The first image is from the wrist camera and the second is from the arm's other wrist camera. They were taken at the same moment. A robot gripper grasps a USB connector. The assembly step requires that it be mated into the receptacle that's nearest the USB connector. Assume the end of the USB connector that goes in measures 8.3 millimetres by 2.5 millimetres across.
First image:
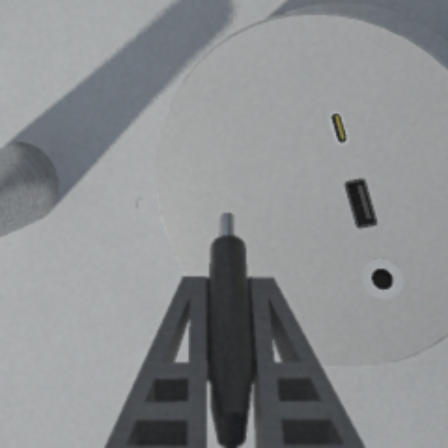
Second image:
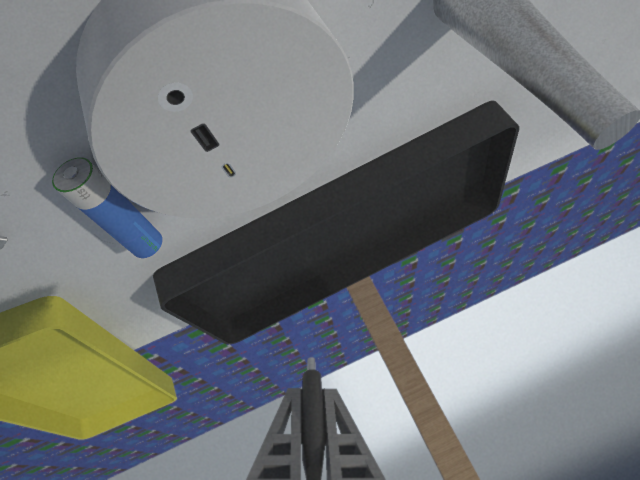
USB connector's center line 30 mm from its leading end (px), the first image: [230, 381]
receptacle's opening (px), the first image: [339, 128]
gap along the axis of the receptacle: 90.9 mm
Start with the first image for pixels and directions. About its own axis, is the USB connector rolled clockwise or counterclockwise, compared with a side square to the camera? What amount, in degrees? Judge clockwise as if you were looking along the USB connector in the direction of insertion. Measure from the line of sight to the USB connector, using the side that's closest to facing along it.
clockwise, 4°
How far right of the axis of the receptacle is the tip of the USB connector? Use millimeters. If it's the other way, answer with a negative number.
-0.6
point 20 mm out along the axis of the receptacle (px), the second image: [243, 204]
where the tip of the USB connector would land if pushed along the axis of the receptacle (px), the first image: [337, 119]
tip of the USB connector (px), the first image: [226, 228]
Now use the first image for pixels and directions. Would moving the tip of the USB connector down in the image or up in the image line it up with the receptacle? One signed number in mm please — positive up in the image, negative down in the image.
-2.3
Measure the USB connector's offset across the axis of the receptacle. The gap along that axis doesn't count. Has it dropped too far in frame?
No
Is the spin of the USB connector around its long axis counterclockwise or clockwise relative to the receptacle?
clockwise
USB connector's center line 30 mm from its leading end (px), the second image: [313, 448]
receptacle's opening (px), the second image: [229, 170]
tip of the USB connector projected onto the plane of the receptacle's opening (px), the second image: [231, 173]
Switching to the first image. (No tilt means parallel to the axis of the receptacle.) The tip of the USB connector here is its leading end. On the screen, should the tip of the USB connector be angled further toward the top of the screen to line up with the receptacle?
No
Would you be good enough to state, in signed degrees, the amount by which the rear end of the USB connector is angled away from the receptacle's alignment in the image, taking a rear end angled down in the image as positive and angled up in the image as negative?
+26°
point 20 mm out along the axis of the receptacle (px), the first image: [322, 145]
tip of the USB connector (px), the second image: [310, 365]
